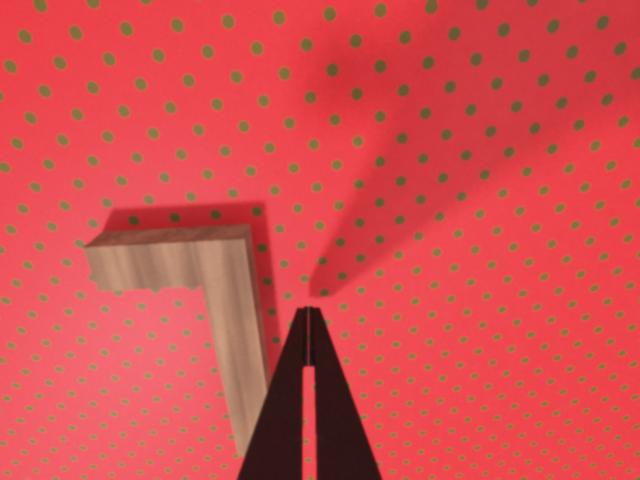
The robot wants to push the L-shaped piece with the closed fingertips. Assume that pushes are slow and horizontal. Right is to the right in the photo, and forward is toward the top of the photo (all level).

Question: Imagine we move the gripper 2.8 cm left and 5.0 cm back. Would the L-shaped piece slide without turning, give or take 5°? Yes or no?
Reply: No
